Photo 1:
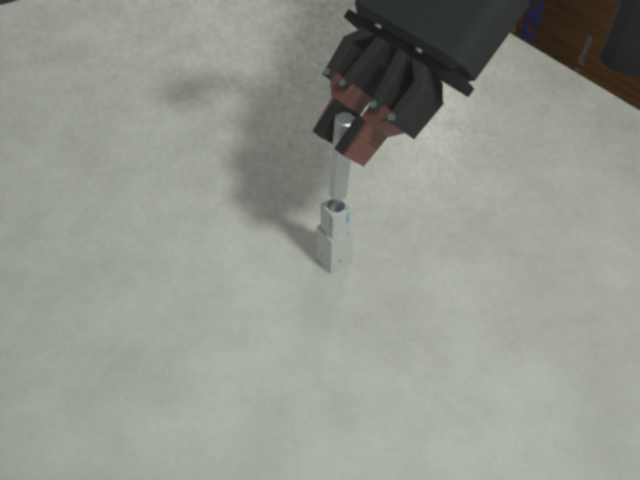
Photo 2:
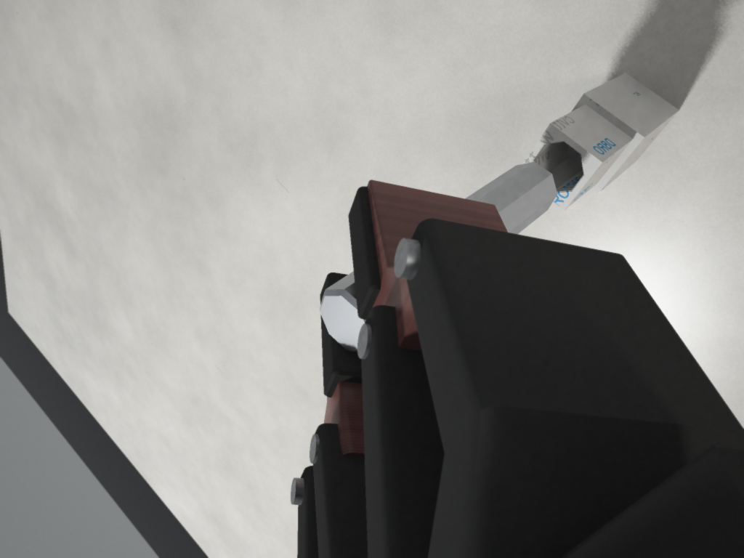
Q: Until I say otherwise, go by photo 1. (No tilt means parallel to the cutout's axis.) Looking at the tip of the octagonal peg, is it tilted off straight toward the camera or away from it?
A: Away

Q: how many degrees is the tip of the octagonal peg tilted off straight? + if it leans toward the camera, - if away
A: -4°

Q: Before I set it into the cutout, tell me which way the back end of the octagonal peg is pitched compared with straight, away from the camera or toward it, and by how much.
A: Toward the camera by 4°

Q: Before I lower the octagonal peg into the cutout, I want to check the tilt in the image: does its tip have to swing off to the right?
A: Yes

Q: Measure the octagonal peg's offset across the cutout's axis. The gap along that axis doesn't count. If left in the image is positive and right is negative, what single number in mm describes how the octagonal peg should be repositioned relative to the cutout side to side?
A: +0.9 mm

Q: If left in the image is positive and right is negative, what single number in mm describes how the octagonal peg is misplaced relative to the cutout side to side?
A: -0.9 mm

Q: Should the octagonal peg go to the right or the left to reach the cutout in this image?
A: The left

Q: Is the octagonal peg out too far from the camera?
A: No

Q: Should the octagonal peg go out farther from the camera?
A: Yes

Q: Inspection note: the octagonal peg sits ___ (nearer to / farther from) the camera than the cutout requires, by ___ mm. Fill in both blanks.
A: Nearer to, 1.2 mm
